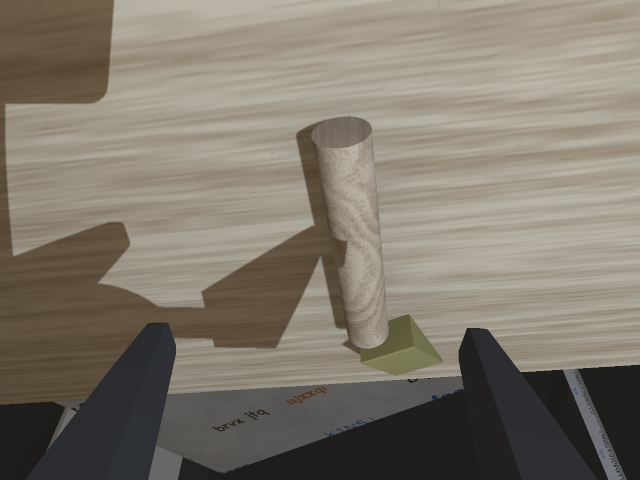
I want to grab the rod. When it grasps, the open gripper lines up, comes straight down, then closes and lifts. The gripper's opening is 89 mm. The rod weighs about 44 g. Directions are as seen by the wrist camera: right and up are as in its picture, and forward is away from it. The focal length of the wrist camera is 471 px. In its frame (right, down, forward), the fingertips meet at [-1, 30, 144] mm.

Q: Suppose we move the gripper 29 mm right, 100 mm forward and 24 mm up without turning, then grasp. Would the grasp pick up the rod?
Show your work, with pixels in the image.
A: Open fingertips: [288, 250] and [459, 253]
Their height above the table: 14 mm
Way in: clear.
The fingers overlap it by 12 mm from their tips.
Width at the pads: 26 mm
Once gripped, the pads press on it about 10° from head-on.
Weight: about 44 g
Center of mass: [357, 250], 0 mm horizontally from the middle of where it's gripped
The pads can hold that.
Answer: Yes

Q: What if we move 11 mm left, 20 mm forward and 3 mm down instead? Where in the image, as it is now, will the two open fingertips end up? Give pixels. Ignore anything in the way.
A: [159, 332] and [414, 336]

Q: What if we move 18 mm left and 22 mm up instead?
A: [112, 264] and [403, 269]

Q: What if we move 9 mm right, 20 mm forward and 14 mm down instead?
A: [217, 361] and [472, 366]

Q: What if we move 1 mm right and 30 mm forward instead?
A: [200, 318] and [441, 322]

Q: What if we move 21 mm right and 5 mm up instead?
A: [239, 317] and [529, 322]

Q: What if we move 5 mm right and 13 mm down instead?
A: [189, 378] and [480, 383]

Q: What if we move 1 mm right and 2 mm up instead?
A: [174, 329] and [465, 334]

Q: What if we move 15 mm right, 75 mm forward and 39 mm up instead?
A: [255, 219] and [446, 222]
